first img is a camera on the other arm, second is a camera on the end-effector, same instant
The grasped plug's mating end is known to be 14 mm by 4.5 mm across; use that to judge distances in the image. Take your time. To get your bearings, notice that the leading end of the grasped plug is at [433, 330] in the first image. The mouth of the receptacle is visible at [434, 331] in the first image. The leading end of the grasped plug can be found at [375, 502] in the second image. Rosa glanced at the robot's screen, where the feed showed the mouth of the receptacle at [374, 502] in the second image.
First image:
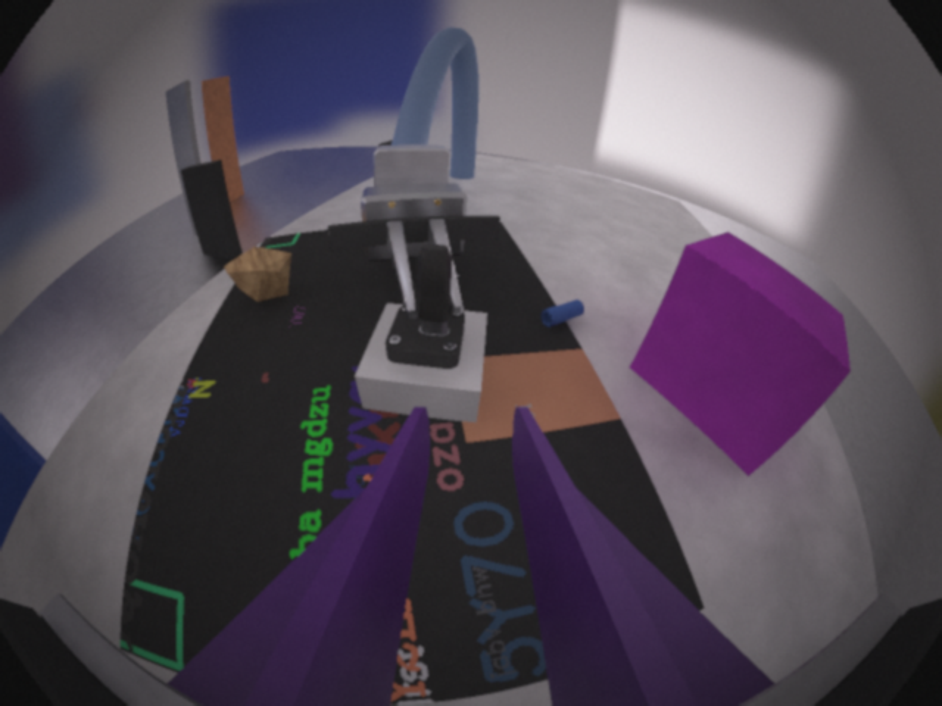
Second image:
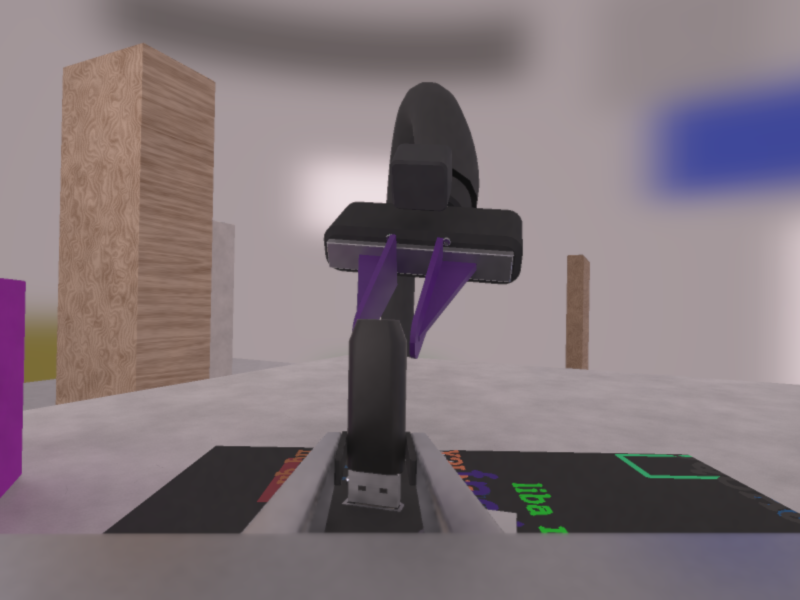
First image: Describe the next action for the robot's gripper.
It's lined up and straight, so push it straight in.
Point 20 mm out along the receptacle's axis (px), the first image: [434, 300]
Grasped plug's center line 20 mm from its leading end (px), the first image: [434, 300]
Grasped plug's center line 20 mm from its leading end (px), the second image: [376, 429]
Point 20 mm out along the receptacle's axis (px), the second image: [375, 429]
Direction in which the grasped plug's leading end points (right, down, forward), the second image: [-0.02, 1.00, -0.01]
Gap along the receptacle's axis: 0.2 mm
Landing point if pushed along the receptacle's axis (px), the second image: [375, 502]
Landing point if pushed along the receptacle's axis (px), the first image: [433, 331]

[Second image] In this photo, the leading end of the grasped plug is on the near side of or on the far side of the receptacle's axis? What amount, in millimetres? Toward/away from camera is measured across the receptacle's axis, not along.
0.0 mm
